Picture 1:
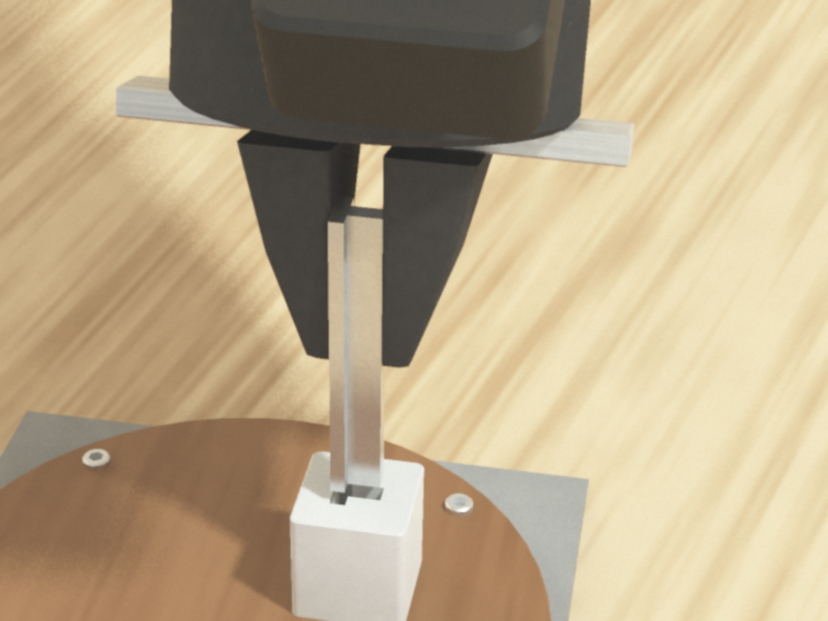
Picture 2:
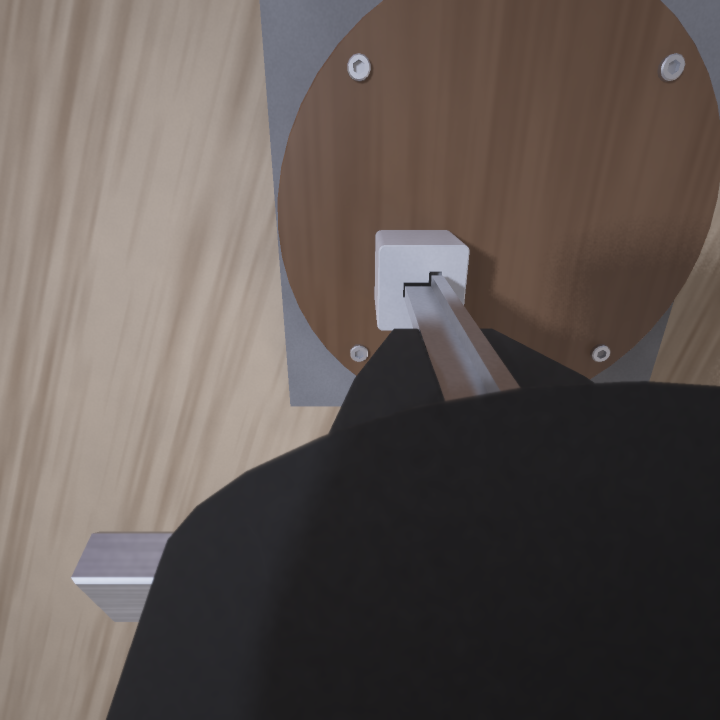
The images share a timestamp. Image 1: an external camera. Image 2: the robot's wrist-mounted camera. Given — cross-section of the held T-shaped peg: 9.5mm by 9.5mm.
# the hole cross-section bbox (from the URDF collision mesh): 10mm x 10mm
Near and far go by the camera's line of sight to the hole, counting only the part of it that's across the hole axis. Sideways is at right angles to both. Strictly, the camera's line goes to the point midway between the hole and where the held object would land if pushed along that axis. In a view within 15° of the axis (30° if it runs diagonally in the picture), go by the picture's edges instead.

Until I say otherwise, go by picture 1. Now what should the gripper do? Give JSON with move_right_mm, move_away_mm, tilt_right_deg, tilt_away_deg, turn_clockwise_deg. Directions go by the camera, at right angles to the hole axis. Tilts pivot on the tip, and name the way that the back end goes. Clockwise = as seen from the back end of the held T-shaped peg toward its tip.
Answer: {"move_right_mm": -0.1, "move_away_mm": 0.0, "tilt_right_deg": 0, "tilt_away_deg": 0, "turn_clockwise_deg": 0}
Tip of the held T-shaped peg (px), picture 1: (358, 478)
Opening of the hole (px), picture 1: (358, 491)
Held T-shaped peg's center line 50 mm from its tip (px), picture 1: (358, 268)
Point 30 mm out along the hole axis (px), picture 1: (358, 369)
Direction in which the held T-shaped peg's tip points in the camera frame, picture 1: [-0.02, 0.83, 0.55]
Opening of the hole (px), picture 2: (421, 290)
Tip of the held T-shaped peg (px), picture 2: (423, 293)
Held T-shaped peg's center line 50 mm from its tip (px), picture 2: (464, 383)
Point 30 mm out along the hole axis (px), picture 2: (440, 330)
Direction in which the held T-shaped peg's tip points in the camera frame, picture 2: [0.00, -0.42, 0.91]
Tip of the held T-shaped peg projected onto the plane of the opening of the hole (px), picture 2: (421, 290)
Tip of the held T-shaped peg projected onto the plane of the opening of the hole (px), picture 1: (358, 491)
